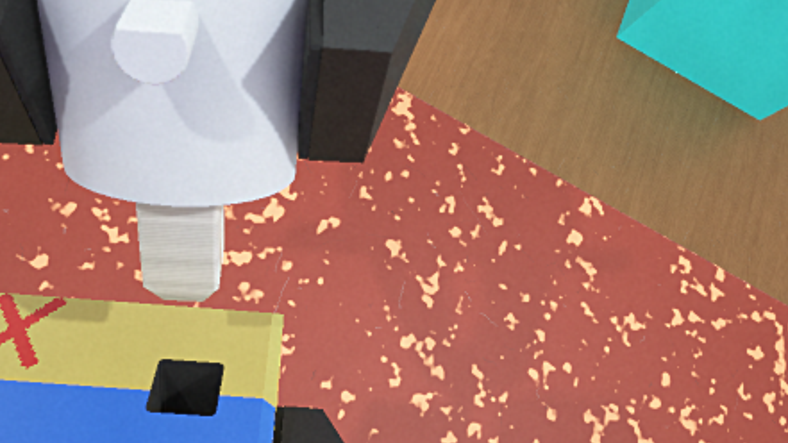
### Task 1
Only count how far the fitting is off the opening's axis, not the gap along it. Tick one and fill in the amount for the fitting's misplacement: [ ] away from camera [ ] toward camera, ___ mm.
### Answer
Away from camera, 2 mm
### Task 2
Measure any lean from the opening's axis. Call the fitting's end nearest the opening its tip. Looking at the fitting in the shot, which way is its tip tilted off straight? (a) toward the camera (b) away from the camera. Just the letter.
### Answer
b
